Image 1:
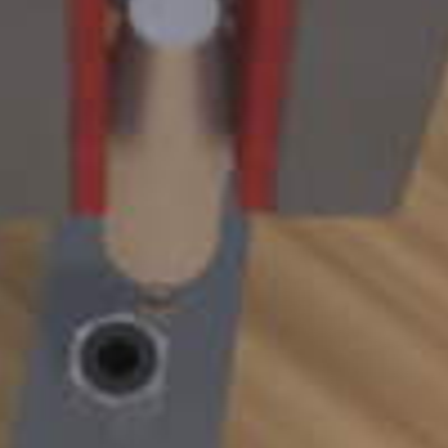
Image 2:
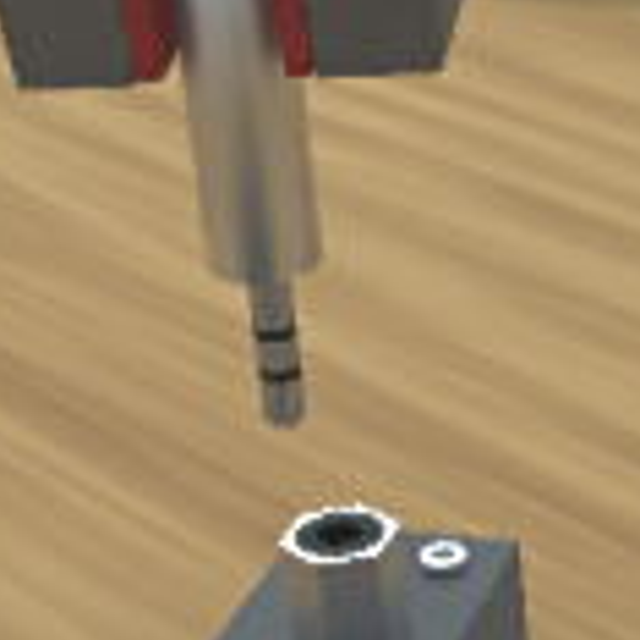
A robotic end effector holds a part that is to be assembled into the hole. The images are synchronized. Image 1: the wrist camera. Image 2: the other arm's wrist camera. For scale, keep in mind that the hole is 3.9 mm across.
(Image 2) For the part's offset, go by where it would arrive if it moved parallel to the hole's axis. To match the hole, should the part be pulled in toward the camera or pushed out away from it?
Pulled in

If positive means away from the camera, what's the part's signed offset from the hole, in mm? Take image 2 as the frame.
+0.7 mm

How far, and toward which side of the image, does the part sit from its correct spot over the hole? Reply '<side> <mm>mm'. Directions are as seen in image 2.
left 3.1mm

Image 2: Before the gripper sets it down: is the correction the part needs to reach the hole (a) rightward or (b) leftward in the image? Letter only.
a
